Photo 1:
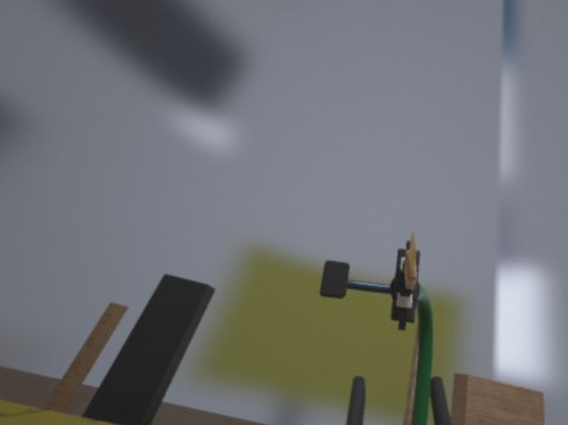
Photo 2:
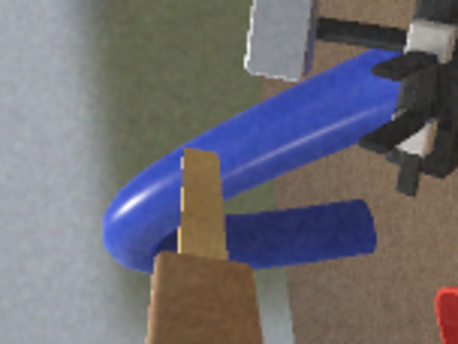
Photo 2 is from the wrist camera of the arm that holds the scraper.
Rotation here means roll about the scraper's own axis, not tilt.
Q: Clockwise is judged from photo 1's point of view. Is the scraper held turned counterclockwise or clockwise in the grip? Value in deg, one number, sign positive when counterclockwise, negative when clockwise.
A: 11
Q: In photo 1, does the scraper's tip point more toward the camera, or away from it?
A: toward
